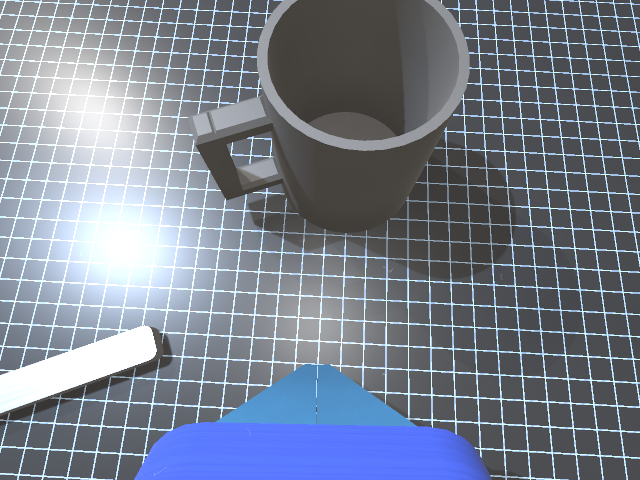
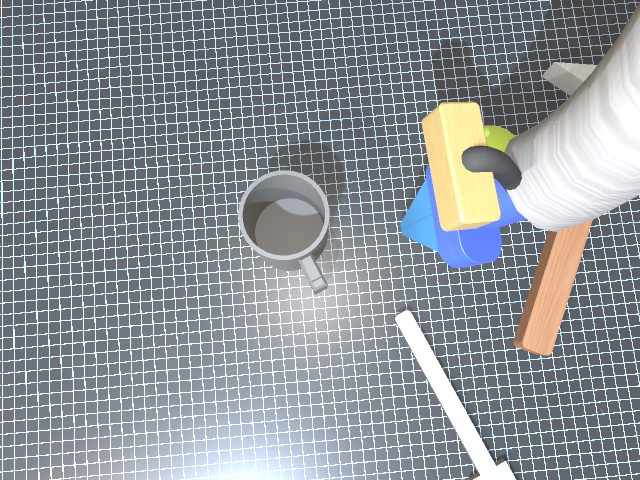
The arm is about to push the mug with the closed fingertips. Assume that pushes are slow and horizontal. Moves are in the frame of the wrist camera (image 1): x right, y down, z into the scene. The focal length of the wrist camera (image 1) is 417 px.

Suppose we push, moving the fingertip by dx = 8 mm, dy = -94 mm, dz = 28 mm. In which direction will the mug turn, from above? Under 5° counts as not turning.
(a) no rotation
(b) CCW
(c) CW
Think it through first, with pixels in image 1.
The push goes from (317, 368) to (334, 156).
In image 1, it goes mostly up.
The center of mass is at (338, 136). Projected to the push's height, it's at (336, 153).
The push's line passes through the center of mass.
Pushing up, through the center of mass, slides it with almost no turn.
Answer: a

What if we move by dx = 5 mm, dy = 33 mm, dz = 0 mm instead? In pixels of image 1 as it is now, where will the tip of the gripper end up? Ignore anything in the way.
(329, 448)

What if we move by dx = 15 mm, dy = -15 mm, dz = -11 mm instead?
(355, 337)
